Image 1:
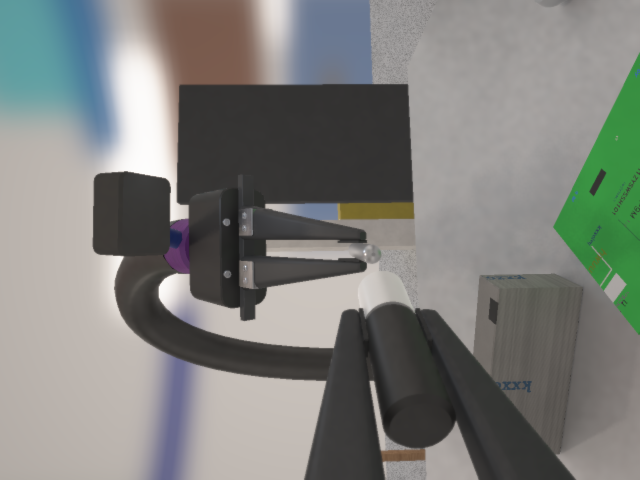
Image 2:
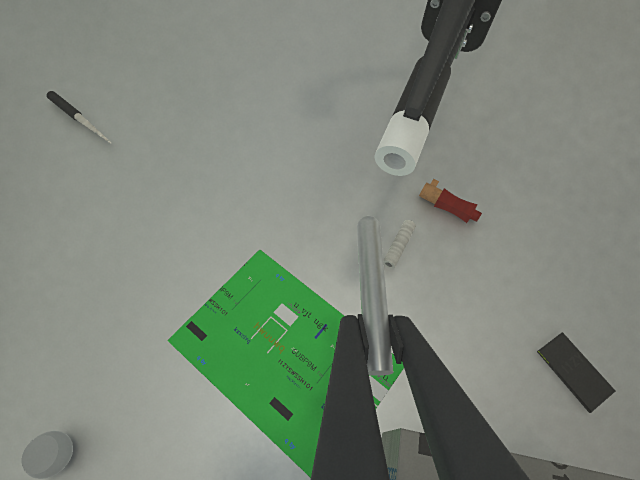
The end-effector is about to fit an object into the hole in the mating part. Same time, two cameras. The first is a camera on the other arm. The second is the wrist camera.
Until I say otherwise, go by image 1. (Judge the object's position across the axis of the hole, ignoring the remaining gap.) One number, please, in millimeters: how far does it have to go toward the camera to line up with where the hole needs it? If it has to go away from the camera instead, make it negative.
-0.7 mm
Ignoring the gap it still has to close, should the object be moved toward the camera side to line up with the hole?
No
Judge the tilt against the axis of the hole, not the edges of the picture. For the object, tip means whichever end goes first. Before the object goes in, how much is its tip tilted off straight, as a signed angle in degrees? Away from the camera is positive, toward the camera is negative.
-21.3°
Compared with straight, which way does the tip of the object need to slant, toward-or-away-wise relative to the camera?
Away from the camera
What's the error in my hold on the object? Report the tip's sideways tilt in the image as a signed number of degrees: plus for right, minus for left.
8.9°
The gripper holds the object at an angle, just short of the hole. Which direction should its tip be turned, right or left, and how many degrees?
Left, 8.9 degrees
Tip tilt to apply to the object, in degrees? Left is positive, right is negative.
+8.9°
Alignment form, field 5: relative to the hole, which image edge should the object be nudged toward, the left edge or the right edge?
Left edge
